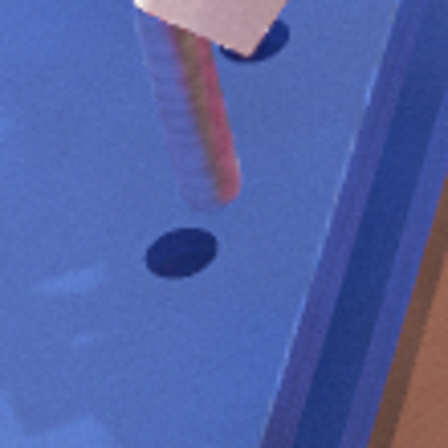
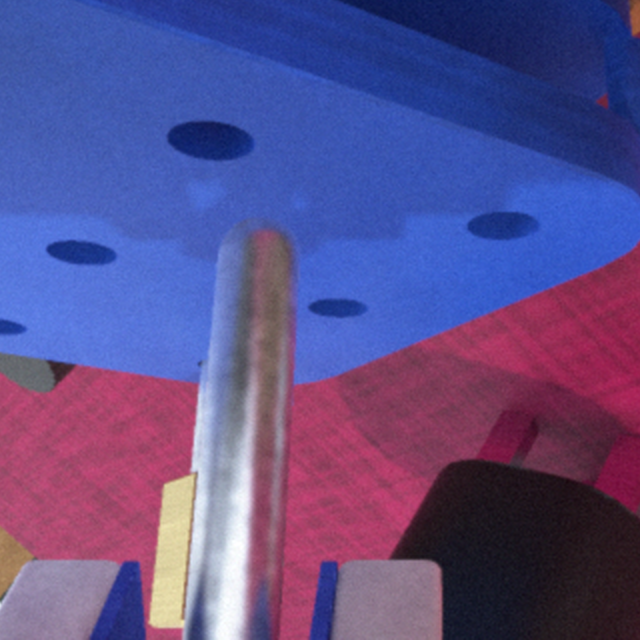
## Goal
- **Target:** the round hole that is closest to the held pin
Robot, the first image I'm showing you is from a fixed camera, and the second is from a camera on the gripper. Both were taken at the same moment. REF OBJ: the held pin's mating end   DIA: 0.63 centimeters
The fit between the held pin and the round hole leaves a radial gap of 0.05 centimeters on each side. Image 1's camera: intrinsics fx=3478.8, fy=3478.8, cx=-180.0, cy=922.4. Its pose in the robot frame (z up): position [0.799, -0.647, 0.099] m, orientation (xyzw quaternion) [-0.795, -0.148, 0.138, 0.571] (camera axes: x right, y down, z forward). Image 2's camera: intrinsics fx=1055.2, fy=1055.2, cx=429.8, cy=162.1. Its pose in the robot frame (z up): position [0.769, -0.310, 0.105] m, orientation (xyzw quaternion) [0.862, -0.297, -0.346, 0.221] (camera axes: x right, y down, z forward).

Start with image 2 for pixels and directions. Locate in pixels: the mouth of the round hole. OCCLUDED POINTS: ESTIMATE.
(211, 141)

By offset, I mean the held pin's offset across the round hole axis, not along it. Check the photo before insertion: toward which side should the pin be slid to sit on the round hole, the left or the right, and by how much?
The left, 4.7 mm

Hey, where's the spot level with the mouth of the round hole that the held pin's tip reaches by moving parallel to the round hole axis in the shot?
(269, 123)

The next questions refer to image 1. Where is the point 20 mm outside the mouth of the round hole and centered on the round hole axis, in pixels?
(141, 95)

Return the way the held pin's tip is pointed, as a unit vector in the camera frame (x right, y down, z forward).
[0.27, 0.60, 0.75]

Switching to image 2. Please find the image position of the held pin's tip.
(262, 220)

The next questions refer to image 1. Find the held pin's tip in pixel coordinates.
(215, 204)

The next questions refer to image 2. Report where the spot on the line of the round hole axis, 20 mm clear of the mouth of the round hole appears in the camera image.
(187, 372)

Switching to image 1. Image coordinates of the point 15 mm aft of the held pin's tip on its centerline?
(185, 82)

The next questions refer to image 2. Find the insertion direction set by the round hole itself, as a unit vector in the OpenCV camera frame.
[0.00, -0.90, 0.44]

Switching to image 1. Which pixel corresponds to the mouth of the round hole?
(181, 253)

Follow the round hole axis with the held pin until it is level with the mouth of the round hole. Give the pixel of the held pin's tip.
(230, 271)

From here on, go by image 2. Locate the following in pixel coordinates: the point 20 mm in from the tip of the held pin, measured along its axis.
(243, 481)

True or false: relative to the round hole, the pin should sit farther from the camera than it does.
True
